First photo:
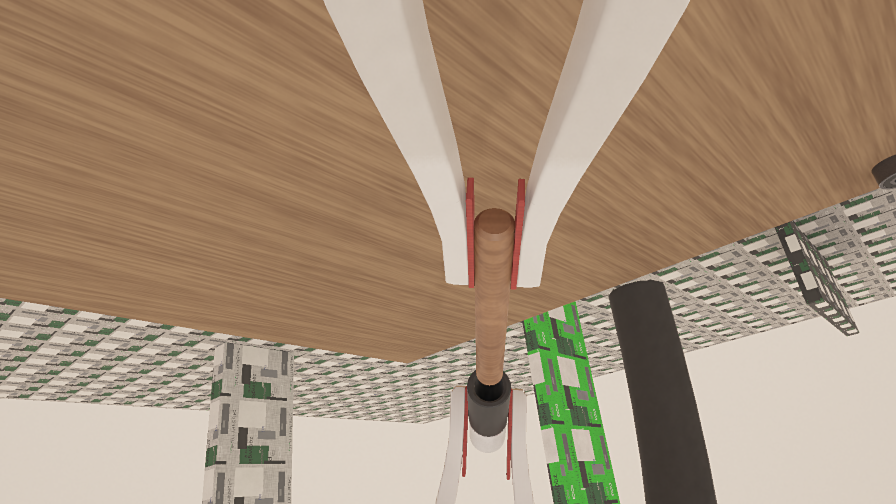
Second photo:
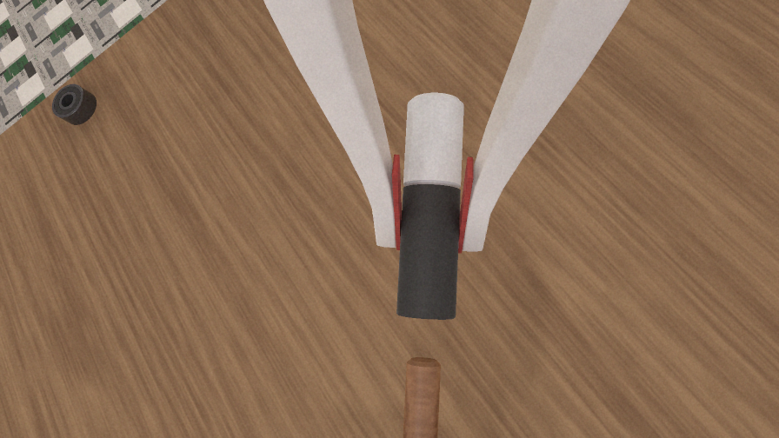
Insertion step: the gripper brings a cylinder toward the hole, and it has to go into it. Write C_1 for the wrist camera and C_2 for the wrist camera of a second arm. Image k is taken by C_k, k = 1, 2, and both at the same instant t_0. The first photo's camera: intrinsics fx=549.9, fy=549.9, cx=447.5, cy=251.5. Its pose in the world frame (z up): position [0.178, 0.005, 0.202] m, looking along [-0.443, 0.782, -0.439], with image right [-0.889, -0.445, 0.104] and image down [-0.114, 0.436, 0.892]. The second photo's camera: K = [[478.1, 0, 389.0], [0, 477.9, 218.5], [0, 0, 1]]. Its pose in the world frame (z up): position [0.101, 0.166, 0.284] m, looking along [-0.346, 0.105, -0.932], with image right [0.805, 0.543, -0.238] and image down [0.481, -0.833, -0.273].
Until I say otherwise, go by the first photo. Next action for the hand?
It's lined up and straight, so push it straight in.
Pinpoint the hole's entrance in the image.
x=489, y=385
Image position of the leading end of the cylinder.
x=489, y=373
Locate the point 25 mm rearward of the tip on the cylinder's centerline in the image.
x=490, y=339
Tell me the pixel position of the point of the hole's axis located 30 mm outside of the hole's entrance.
x=490, y=348
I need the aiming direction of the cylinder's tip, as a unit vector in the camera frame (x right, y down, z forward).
[0.05, 0.57, 0.82]
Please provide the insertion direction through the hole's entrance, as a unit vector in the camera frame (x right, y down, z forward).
[0.05, 0.57, 0.82]
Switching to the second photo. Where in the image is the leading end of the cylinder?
x=423, y=359
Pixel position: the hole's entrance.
x=425, y=316
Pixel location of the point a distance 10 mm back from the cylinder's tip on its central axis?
x=421, y=400
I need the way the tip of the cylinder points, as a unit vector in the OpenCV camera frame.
[0.06, -0.99, 0.11]
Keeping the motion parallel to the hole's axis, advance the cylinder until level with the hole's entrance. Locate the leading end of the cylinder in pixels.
x=425, y=316
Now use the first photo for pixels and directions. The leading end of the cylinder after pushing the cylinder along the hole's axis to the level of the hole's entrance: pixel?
x=489, y=385
